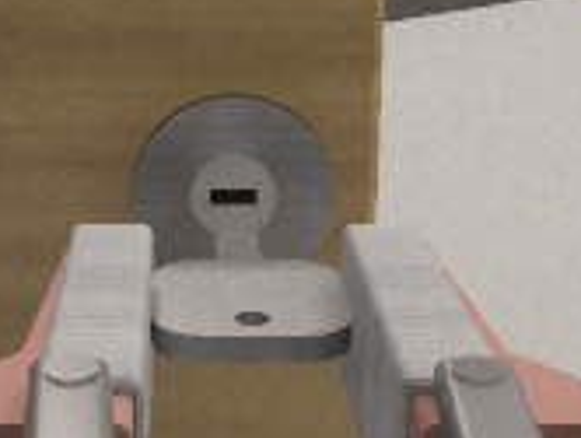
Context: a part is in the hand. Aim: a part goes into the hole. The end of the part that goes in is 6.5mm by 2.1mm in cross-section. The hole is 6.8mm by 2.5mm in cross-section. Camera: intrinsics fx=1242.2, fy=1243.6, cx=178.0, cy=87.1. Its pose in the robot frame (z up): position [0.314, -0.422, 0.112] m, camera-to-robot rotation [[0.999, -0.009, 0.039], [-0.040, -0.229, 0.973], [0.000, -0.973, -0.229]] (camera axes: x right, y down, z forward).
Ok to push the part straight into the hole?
Yes. It's lined up and straight, so guide it straight in.
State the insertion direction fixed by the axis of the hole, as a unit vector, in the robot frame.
[0.04, 1.00, 0.00]
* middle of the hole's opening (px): [233, 196]
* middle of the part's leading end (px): [235, 215]
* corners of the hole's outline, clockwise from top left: [210, 188], [257, 188], [257, 205], [210, 205]
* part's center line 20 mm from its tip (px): [243, 268]
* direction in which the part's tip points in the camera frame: [0.00, -0.23, 0.97]
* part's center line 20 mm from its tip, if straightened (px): [243, 268]
